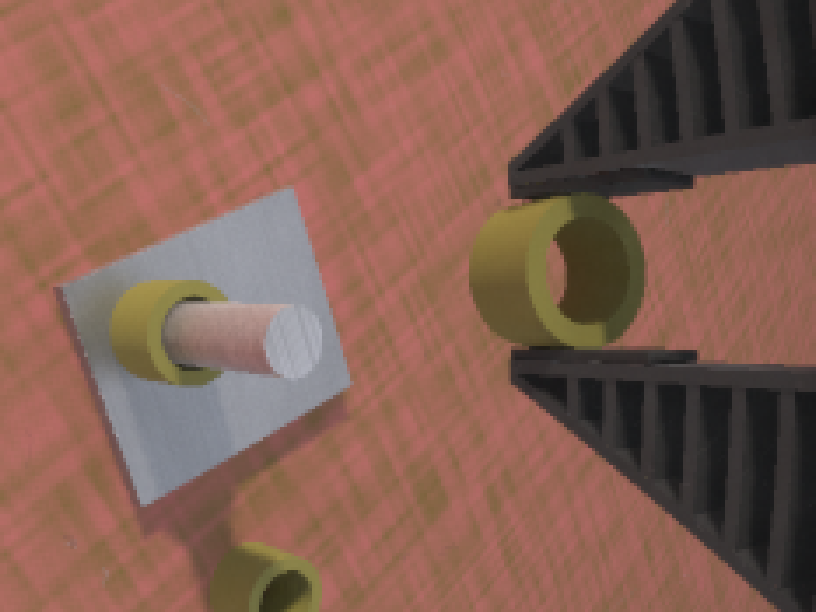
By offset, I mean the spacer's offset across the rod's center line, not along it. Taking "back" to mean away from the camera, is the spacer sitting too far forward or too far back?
too far back
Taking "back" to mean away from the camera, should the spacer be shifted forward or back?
forward
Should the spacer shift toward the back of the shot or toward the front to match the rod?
Toward the front
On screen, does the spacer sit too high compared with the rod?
Yes
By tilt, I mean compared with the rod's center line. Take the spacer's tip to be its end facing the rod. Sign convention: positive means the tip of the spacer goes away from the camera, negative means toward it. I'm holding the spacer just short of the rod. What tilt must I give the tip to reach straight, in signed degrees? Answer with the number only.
-19
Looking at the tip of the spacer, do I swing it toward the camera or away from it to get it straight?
Toward
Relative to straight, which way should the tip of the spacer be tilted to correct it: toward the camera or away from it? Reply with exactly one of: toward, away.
toward
